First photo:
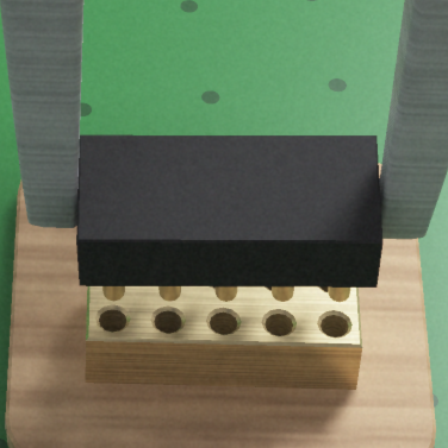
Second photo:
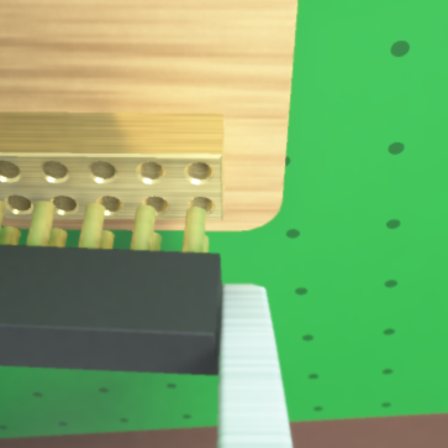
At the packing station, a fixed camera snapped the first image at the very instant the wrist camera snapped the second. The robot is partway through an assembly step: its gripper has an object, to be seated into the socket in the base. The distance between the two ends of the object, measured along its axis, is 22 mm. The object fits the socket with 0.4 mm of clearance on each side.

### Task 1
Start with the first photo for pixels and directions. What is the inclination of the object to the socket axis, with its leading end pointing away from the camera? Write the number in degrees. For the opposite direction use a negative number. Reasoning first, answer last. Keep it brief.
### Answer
If it were straight, the object would be seen about 39° from end-on
It's seen about 29° from end-on
Its tail end leans 39 - 29 = 10° toward the camera, so its leading end points away from the camera
So: 10

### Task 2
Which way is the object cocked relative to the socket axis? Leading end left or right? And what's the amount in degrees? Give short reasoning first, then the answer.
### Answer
Leading end at x=225, y=267
20 mm back along its center line: x=228, y=196
If it were straight, that would be at x=233, y=176
The difference has a component of 3.3 px left
At about 7.31 px/mm, that's 3.3 / 7.31 = 0.5 mm
Its tail end leans asin(0.5 / 20) = 1° that way, so its leading end points right
So: right, 1°

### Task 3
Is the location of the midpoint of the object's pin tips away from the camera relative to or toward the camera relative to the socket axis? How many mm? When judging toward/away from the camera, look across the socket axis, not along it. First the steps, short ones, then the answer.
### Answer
The first photo: leading end at x=225, y=267, socket at x=223, y=299
The second photo: leading end at x=100, y=222, socket at x=106, y=189
Let g be the gap along the axis, d the offset away from the first photo's camera, and s the offset to the right in the first photo
s ≈ 0.0 mm
In the first photo it looks 4.6 mm out along the axis: 0.61 g + 0.79 d = 4.6
In the second photo it looks 5.3 mm out along the axis: 0.72 g - 0.67 d - 0.14 s = 5.3
Solving: g = 7.4 mm, d = 0.1 mm
So: away, 0.1 mm
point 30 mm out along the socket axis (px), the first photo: x=233, y=164
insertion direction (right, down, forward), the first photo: [0.00, 0.71, 0.71]
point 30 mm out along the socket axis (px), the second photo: x=78, y=340
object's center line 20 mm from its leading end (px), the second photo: x=81, y=335
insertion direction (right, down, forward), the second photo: [0.01, -0.80, 0.60]
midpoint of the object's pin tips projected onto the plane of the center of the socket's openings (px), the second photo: x=106, y=189
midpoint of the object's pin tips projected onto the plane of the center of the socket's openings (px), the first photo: x=223, y=299
